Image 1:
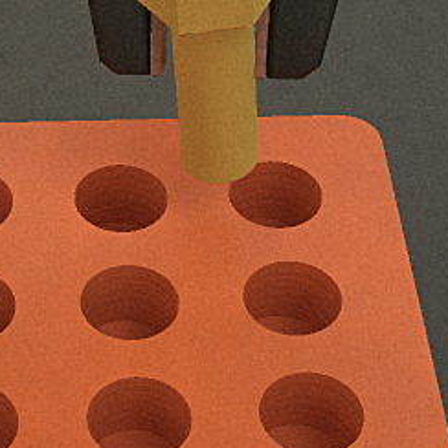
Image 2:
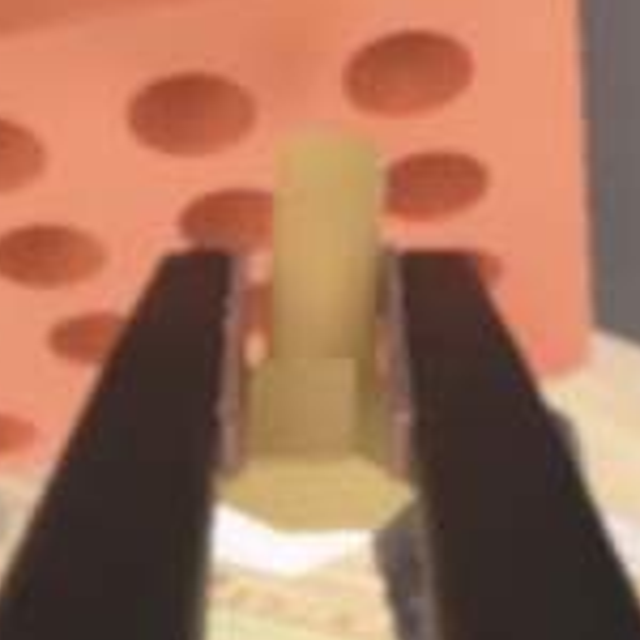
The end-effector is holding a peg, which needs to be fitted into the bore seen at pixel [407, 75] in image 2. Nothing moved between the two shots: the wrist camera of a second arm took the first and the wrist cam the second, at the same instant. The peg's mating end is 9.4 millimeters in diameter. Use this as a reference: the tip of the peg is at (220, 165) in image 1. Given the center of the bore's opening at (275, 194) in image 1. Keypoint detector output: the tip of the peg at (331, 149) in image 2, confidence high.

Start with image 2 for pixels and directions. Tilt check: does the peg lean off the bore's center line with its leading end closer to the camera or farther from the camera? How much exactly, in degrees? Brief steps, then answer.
If it were straight, the peg would be seen about 53° from end-on
It's seen about 53° from end-on
Its tail end leans 53 - 53 = 0°
Final answer: 0°
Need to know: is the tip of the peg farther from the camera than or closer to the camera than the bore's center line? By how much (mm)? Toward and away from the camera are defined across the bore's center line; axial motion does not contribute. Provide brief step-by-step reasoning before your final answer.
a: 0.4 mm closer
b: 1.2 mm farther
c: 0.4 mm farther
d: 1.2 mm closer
Image 2: leading end at (331, 149), bore at (407, 75)
Image 1: leading end at (220, 165), bore at (275, 194)
Let g be the gap along the axis, d the offset away from image 2's camera, and s the offset to the right in image 2
s ≈ -7.7 mm
In image 2 it looks 5.2 mm out along the axis: 0.77 g + 0.64 d + 0.02 s = 5.2
In image 1 it looks 2.6 mm out along the axis: 0.73 g - 0.68 d + 0.12 s = 2.6
Solving: g = 6.0 mm, d = 1.2 mm
Final answer: b
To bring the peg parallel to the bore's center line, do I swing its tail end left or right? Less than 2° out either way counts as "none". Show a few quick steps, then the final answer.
Leading end at (331, 149)
30 mm back along its center line: (316, 455)
If it were straight, that would be at (368, 454)
The difference has a component of 51.8 px left
At about 12.8 px/mm, that's 51.8 / 12.8 = 4.0 mm
Its tail end leans asin(4.0 / 30) = 8° that way, so its leading end points right
Final answer: Right
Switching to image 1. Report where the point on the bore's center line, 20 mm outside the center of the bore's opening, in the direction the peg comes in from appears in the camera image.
(296, 69)
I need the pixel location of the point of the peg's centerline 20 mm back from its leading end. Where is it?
(212, 31)
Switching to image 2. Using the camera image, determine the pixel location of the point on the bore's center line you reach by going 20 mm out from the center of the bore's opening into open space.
(438, 260)
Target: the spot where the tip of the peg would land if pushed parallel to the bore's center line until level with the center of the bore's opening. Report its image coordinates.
(324, 97)
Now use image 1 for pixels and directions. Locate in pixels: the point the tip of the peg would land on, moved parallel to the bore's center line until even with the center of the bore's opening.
(216, 199)
